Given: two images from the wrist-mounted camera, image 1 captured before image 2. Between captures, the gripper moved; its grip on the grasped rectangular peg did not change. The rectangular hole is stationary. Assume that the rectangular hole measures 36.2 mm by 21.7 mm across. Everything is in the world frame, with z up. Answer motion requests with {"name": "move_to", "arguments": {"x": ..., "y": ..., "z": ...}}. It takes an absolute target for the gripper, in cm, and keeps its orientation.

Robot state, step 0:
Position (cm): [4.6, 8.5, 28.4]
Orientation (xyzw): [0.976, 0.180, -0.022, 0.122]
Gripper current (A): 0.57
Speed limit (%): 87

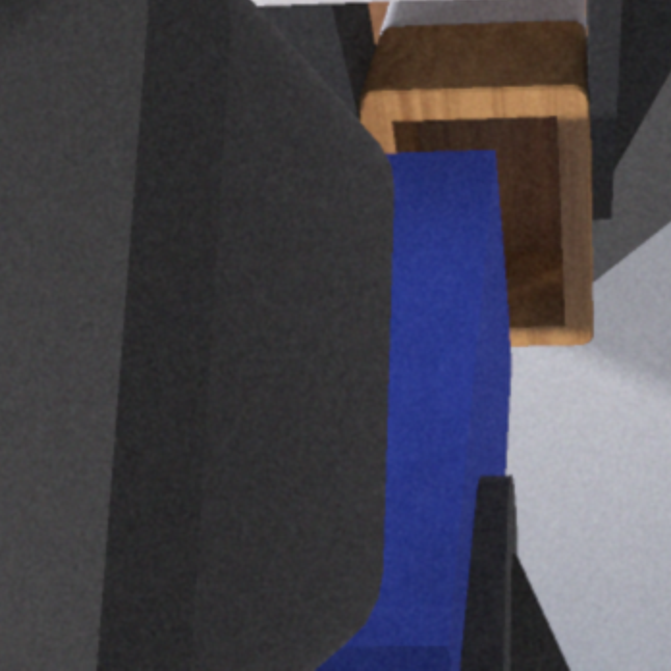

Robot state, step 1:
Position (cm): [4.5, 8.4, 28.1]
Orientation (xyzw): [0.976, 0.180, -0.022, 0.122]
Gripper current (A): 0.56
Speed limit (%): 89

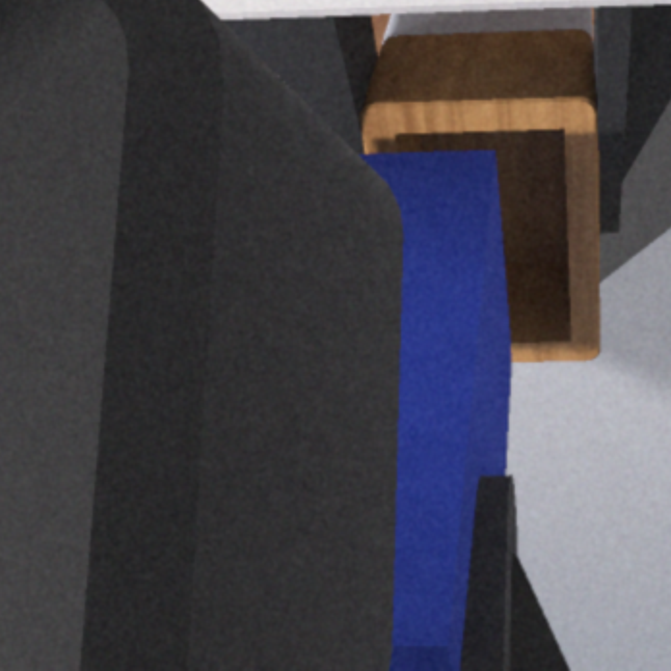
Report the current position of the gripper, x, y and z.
[4.5, 8.4, 28.1]
